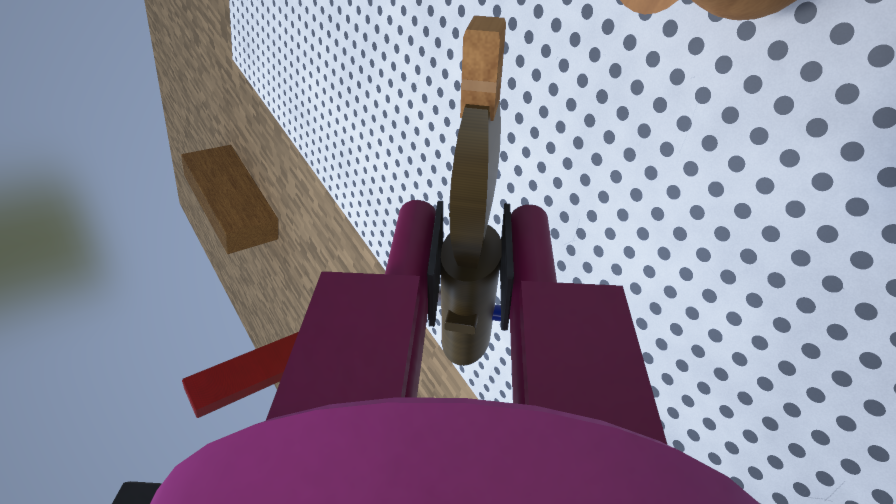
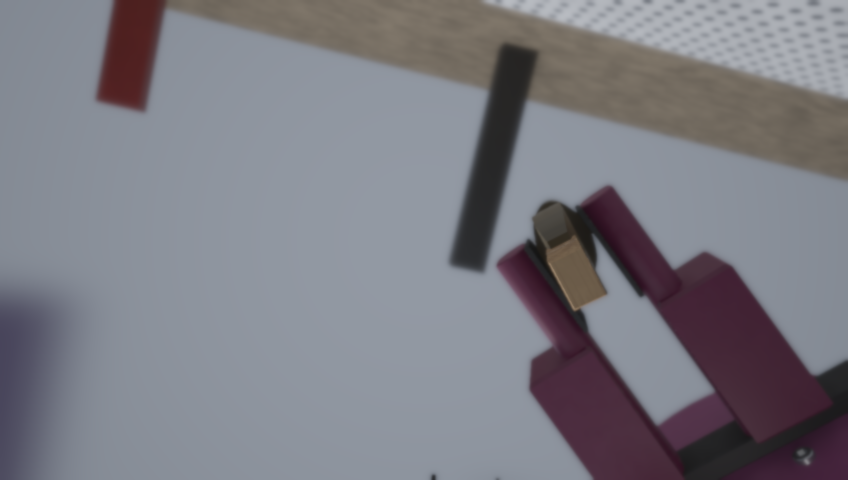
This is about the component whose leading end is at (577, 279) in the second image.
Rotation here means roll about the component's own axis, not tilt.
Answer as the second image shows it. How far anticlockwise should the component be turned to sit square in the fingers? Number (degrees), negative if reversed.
7
